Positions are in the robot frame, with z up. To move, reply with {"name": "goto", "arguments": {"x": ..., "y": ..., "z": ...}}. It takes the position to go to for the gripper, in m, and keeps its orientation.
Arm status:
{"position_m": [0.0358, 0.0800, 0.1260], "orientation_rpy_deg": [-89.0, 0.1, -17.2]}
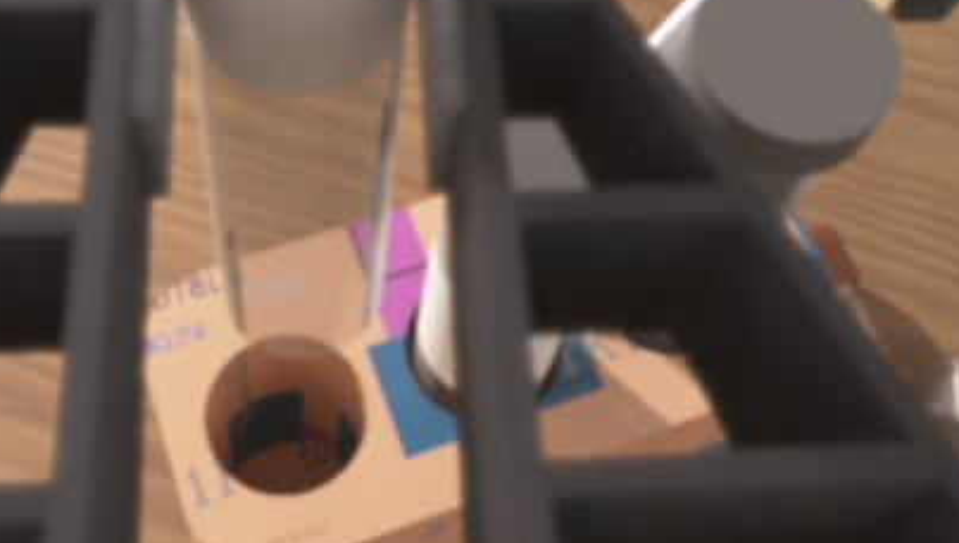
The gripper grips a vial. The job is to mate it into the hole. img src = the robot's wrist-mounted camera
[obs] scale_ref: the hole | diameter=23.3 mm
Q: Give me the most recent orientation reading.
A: [-89.0, 0.1, -17.2]
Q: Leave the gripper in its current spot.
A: {"name": "goto", "arguments": {"x": 0.0358, "y": 0.0800, "z": 0.1260}}
